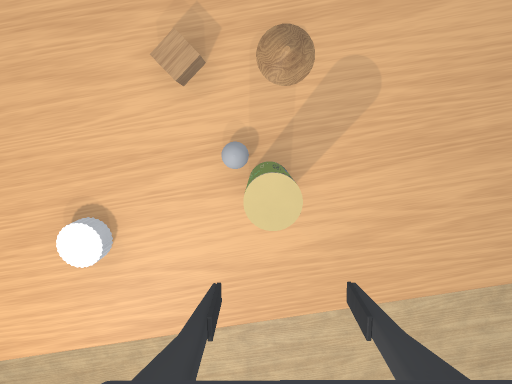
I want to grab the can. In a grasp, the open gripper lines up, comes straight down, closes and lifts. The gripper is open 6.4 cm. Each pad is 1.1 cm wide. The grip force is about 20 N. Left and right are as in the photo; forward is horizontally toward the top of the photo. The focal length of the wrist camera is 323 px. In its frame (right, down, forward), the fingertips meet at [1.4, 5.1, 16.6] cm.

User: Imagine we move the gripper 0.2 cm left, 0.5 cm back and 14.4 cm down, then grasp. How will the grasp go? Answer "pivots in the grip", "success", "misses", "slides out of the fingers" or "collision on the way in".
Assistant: slides out of the fingers

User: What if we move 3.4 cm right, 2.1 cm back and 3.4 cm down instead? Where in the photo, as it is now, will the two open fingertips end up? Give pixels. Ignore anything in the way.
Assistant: [282, 298] and [385, 297]

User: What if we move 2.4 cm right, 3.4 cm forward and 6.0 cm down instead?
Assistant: [267, 204] and [361, 203]

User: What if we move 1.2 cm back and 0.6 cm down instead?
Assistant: [223, 307] and [342, 306]

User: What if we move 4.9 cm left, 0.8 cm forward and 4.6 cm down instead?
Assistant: [155, 246] and [253, 245]

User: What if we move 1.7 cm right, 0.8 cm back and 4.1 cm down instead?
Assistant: [255, 273] and [355, 272]

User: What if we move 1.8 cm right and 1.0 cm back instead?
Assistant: [257, 309] and [381, 309]

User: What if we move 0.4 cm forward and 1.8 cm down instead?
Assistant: [225, 271] and [338, 270]

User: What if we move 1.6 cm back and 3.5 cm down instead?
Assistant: [228, 289] and [330, 288]
